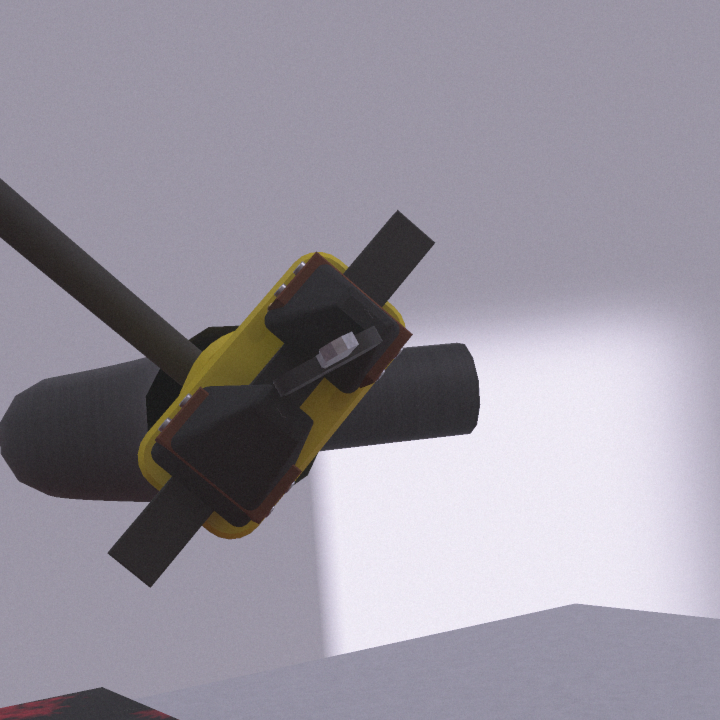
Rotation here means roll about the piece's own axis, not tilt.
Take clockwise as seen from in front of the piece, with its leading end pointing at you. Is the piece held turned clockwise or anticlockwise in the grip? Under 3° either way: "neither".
Clockwise
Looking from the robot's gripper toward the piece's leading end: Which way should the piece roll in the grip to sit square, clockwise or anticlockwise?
Clockwise
